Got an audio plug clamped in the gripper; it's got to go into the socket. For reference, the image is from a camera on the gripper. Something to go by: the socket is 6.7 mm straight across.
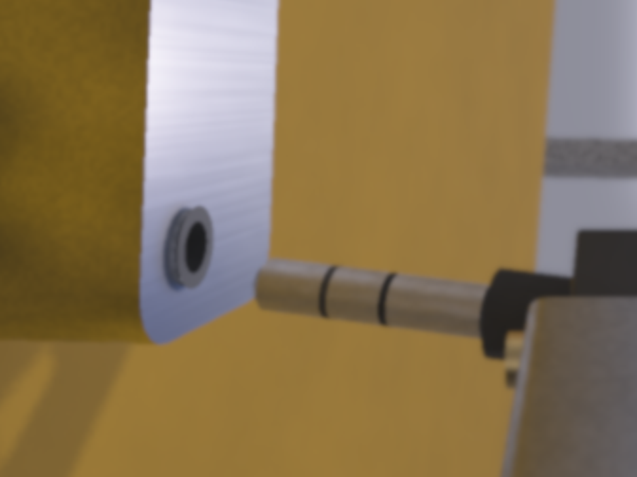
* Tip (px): (261, 283)
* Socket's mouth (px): (195, 247)
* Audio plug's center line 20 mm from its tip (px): (415, 302)
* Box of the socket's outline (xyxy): [184, 221, 206, 273]
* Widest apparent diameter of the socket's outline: 52 px
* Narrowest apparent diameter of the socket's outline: 22 px
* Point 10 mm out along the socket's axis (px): (272, 248)
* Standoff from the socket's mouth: 10.8 mm
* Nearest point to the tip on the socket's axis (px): (278, 249)
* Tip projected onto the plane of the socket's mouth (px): (176, 280)
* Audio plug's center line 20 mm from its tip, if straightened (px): (422, 286)

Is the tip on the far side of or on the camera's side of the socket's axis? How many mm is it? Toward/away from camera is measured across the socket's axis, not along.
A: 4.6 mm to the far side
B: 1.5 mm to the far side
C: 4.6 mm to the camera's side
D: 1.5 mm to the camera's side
C

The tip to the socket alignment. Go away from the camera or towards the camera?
Away

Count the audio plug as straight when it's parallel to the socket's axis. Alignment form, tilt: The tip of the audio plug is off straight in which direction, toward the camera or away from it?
The tip is off straight by 6.4° away from the camera.

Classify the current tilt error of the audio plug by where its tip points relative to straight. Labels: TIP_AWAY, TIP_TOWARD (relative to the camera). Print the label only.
TIP_AWAY

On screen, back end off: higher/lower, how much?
Lower, 5.3°
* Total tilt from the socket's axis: 8.3 degrees
